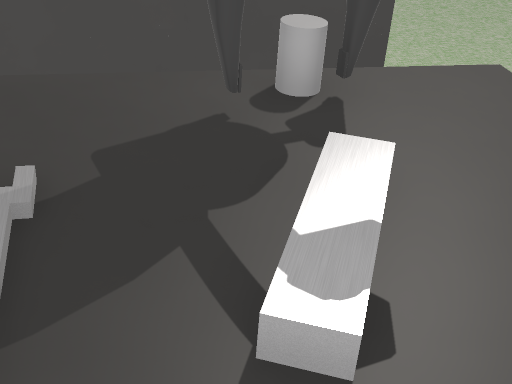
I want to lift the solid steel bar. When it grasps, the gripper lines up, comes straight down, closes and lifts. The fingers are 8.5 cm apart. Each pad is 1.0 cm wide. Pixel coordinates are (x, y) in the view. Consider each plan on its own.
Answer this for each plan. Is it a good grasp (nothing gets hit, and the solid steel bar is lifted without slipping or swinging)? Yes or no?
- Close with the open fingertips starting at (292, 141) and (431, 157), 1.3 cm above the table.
No
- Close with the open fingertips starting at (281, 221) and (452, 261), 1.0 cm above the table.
Yes
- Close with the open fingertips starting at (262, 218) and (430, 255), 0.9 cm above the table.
Yes
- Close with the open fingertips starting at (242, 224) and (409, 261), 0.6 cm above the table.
Yes
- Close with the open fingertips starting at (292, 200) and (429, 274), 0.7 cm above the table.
No
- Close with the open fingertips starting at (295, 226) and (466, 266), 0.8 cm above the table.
Yes
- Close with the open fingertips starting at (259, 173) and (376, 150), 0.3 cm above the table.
No
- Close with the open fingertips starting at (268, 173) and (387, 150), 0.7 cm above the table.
No
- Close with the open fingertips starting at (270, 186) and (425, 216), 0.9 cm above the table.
No
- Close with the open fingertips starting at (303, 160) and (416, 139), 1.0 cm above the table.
No
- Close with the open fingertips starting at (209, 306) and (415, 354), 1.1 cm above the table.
No
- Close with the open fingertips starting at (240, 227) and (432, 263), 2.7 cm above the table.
No
